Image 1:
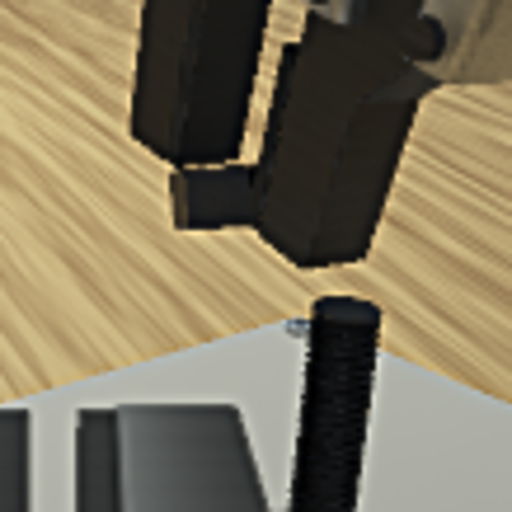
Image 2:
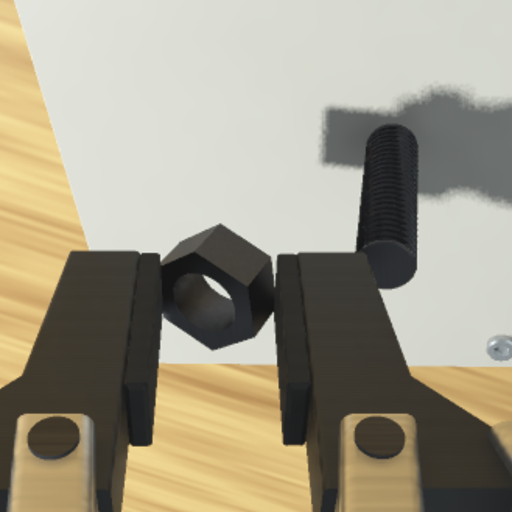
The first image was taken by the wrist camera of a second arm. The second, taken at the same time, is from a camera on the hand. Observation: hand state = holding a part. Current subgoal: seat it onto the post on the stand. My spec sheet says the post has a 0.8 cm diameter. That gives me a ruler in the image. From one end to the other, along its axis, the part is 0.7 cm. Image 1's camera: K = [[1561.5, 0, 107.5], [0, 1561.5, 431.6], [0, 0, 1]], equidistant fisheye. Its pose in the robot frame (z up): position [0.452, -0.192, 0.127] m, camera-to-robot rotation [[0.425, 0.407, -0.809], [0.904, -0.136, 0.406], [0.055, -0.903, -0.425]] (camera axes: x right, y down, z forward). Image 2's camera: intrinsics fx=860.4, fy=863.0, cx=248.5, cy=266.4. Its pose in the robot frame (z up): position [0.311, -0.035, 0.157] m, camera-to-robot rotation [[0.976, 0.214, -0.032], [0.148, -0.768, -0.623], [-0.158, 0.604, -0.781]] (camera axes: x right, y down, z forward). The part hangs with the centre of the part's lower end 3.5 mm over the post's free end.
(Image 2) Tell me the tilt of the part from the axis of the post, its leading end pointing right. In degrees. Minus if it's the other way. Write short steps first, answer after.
Leading end at (229, 272)
10 mm back along its center line: (190, 318)
If it were straight, that would be at (214, 324)
The difference has a component of 24.9 px left
At about 8.49 px/mm, that's 24.9 / 8.49 = 2.9 mm
Its back end leans asin(2.9 / 10) = 17° that way, so its leading end points right
=> 17
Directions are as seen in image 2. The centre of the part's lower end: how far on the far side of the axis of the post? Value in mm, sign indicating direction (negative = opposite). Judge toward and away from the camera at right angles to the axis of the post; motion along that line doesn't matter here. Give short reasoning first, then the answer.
Image 2: leading end at (229, 272), post at (385, 266)
Image 1: leading end at (235, 224), post at (347, 307)
Let g be the gap along the axis, d the offset away from image 2's camera, and s the offset to the right in image 2
s ≈ -19.2 mm
In image 2 it looks 1.8 mm out along the axis: 0.6 g + 0.79 d + 0.11 s = 1.8
In image 1 it looks 7.8 mm out along the axis: 0.94 g - 0.21 d - 0.26 s = 7.8
Solving: g = 3.5 mm, d = 2.3 mm
=> 2.3
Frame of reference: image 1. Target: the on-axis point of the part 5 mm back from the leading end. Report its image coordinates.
(231, 181)
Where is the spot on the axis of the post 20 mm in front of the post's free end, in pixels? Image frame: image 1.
(367, 126)
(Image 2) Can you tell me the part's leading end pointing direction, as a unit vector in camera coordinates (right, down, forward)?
[0.44, -0.54, 0.72]
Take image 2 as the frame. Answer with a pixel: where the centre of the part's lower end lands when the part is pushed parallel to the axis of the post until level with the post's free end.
(234, 255)
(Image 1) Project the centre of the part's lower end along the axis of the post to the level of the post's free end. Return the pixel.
(232, 253)
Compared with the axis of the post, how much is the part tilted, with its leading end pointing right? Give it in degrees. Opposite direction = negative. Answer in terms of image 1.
11
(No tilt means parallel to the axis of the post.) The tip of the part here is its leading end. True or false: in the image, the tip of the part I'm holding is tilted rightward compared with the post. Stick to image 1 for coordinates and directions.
True
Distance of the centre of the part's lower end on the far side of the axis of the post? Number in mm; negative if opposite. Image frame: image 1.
14.0
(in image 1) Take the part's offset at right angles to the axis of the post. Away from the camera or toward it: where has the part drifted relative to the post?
Away from it
